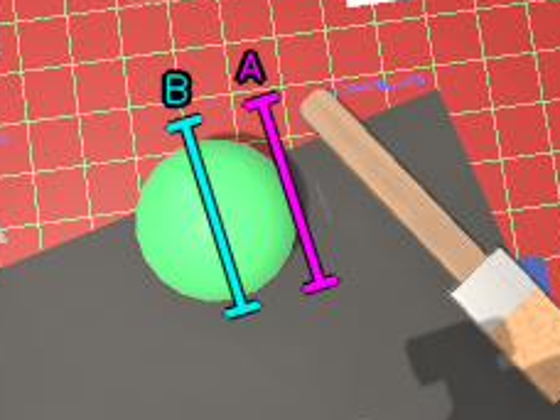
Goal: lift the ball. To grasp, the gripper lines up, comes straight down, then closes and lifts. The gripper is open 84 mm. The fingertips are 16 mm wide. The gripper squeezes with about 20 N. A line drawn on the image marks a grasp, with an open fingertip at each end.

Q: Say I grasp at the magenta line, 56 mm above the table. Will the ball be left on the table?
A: Yes
